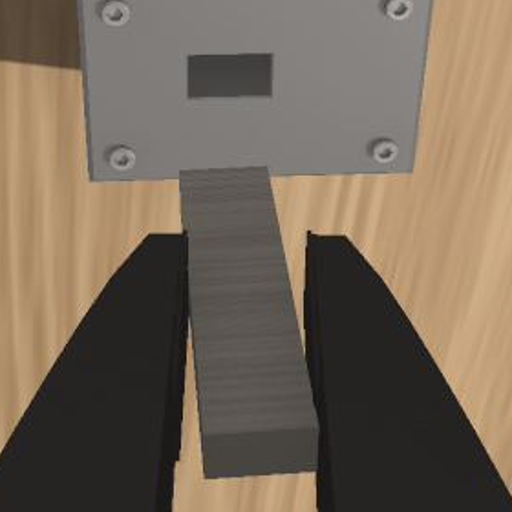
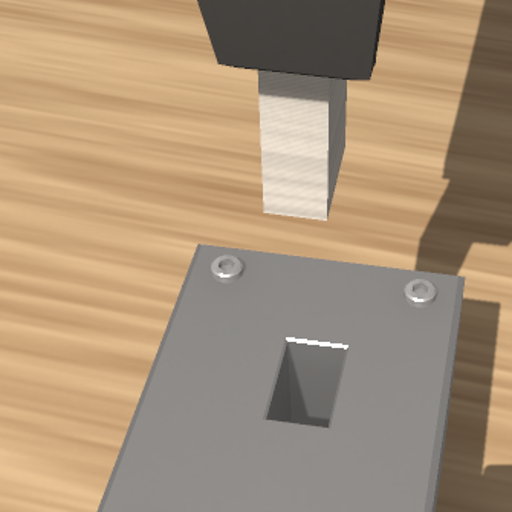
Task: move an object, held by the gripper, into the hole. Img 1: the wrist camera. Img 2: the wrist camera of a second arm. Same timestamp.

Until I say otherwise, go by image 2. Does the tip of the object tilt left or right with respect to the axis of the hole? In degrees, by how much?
Left, 0.9°

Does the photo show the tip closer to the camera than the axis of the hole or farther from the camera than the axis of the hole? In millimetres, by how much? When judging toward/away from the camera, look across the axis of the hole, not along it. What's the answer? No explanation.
Farther, 2.7 mm

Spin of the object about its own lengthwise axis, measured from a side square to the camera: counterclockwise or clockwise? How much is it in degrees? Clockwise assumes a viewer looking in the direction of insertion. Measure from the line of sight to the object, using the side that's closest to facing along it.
Clockwise, 10.3°

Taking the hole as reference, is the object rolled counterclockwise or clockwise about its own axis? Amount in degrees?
Counterclockwise, 0.8°

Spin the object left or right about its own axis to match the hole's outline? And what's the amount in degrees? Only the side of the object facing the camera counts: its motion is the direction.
Left, 0.8°

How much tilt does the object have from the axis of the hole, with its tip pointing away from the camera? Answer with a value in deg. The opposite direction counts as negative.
1.2
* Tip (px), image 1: [223, 188]
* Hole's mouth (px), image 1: [229, 76]
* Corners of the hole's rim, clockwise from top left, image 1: [187, 56], [271, 54], [270, 96], [187, 98]
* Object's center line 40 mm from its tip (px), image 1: [253, 398]
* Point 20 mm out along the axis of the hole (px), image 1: [239, 149]
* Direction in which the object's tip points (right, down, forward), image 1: [-0.09, -0.56, 0.82]
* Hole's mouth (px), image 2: [307, 381]
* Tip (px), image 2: [305, 178]
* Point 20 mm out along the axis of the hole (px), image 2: [303, 259]
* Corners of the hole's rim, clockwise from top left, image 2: [287, 339], [346, 346], [328, 425], [265, 417]
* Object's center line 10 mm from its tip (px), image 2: [305, 98]
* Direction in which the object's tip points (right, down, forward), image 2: [-0.04, 0.64, 0.77]
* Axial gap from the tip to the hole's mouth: 28.8 mm
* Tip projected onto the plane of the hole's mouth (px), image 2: [310, 364]
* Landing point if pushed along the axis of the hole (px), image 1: [211, 78]

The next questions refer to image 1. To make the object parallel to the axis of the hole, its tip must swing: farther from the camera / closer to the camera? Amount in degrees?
Closer, 1.0°
